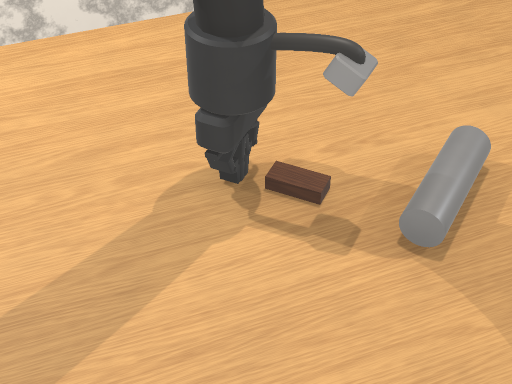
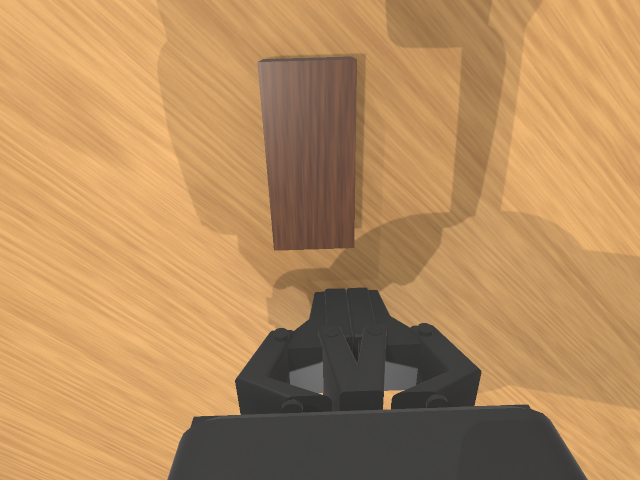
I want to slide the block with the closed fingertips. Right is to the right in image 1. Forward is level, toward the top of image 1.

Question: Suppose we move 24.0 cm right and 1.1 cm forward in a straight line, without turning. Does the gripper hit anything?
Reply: Yes
